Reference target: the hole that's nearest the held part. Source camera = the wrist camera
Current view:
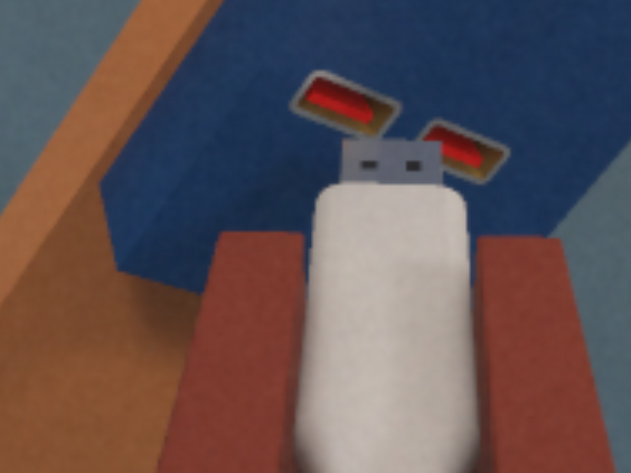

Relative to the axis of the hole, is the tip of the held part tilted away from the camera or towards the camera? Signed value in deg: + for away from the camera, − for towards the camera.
12
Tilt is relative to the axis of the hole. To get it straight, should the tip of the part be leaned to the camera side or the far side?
Lean it 12° to the camera side.
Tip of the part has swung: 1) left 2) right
2
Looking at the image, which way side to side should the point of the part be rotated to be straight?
Left
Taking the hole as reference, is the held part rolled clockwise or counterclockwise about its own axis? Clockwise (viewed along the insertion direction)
Counterclockwise
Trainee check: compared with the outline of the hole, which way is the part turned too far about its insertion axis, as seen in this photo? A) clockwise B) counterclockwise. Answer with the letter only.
B
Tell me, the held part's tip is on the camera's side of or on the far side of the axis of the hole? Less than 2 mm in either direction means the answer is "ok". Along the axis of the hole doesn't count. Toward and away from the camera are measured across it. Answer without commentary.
Far side
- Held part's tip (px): [391, 153]
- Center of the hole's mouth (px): [346, 106]
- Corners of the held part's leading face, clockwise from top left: [342, 137], [441, 139], [439, 170], [342, 167]
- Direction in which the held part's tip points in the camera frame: [0.03, -0.51, 0.86]
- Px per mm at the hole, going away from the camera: 6.1
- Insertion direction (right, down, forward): [-0.28, -0.57, 0.77]
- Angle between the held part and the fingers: 0°
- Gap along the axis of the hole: 7 mm
